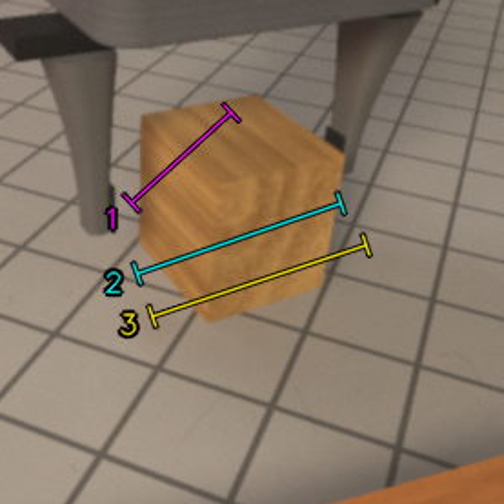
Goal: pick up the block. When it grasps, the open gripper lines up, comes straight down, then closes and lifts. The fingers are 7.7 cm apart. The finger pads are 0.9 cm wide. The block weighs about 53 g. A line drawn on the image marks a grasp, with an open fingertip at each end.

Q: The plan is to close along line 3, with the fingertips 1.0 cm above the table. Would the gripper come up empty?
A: No.
